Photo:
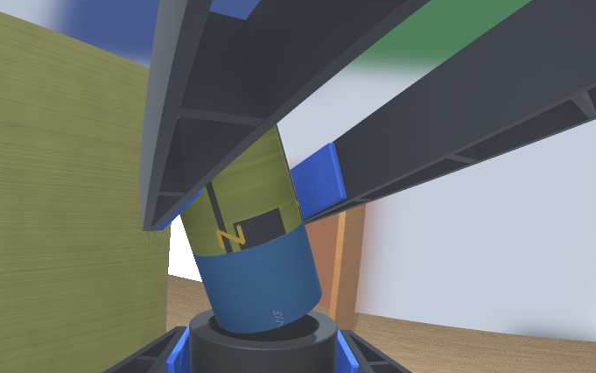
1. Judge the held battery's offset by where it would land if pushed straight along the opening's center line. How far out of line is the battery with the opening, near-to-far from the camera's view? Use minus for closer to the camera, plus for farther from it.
-2 mm
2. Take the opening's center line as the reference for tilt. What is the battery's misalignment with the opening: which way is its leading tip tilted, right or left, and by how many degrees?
Right, 17.0 degrees
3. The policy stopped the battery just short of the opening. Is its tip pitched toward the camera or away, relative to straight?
Its tip is pitched away from the camera.
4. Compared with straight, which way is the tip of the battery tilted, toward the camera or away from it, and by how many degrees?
Away from the camera, 10.3°
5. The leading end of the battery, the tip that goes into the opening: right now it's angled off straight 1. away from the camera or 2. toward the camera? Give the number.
1
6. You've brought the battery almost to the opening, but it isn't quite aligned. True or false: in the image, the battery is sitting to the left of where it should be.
False
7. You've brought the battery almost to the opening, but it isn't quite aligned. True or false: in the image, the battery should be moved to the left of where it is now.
True
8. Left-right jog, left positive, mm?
2 mm
